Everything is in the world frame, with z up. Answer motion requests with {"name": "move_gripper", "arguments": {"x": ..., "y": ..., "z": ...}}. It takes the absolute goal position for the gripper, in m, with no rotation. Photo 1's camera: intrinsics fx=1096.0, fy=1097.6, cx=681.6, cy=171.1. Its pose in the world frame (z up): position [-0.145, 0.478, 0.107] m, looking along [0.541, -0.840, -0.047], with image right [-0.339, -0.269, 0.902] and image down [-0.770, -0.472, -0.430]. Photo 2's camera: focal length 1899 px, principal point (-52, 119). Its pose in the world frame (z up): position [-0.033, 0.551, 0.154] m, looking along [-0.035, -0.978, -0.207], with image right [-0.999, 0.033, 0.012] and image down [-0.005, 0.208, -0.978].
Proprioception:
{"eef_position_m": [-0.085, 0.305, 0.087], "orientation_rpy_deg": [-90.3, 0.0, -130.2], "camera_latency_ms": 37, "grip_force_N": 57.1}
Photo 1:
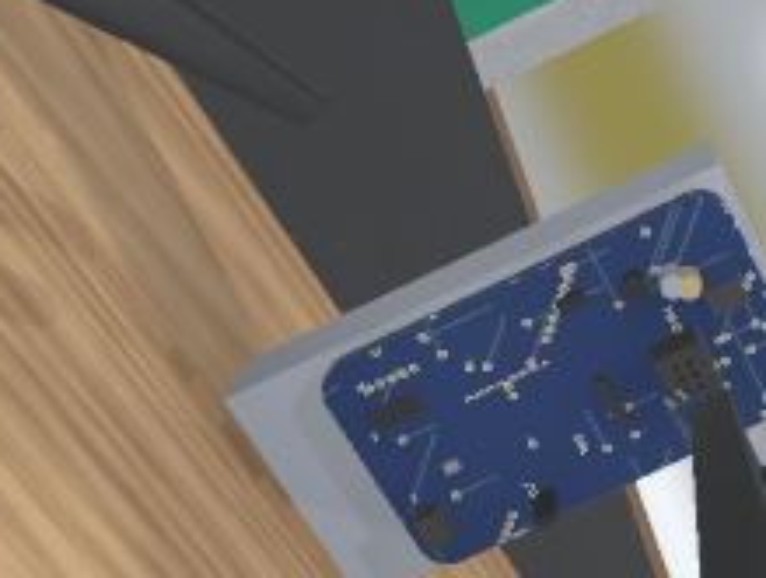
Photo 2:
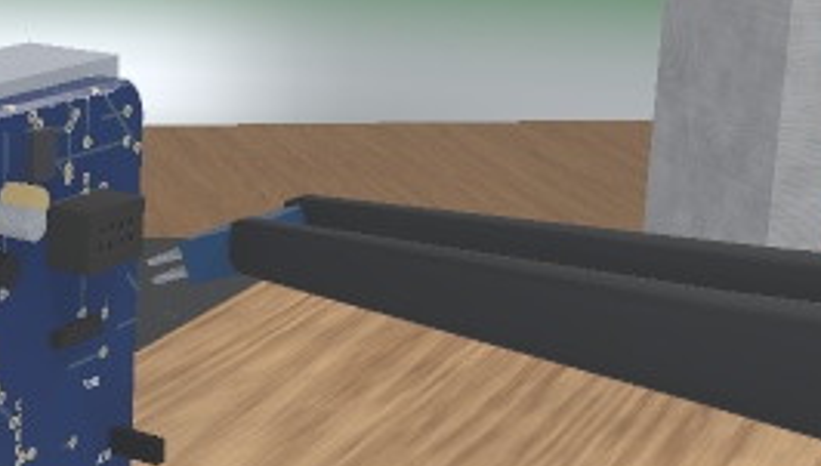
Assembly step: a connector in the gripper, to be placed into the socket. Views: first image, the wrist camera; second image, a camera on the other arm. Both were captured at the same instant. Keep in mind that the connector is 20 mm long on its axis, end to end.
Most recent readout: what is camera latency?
37 ms
